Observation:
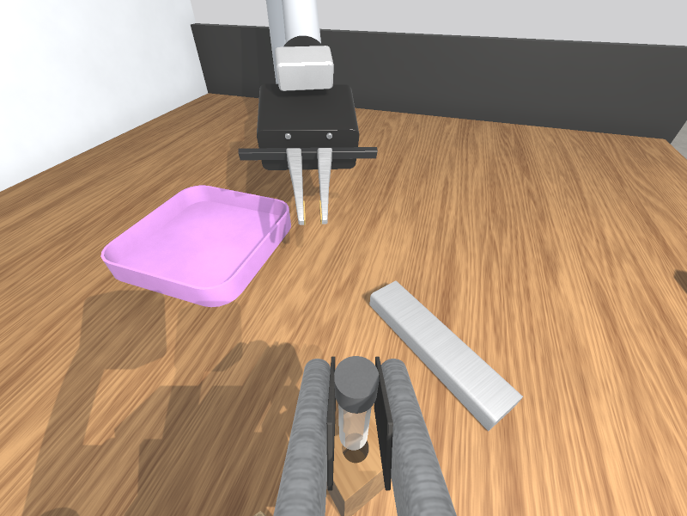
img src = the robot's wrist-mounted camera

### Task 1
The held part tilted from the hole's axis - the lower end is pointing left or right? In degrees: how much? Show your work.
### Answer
Lower end at (353, 435)
50 mm back along its center line: (356, 381)
If it were straight, that would be at (356, 381)
The difference has a component of 0.0 px left
At about 2.89 px/mm, that's 0.0 / 2.89 = 0.0 mm
Its top leans asin(0.0 / 50) = 0° that way
Answer: 0°

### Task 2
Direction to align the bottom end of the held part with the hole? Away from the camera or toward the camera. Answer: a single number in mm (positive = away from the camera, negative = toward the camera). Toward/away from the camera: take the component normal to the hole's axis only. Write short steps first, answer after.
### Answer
Lower end at (353, 435), hole at (355, 447)
Gap along the axis ≈ 18.8 mm
Pushed straight in, it lands at (352, 449)
Its miss has a component of 2.2 px toward the camera
Scale that way ≈ 2.26 px/mm
Offset = 2.2 / 2.26 = 1.0 mm
Answer: 1.0
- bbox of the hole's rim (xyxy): [341, 433, 368, 463]
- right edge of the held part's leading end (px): (366, 436)
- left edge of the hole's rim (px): (341, 446)
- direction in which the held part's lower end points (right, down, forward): [0.00, 0.74, 0.67]
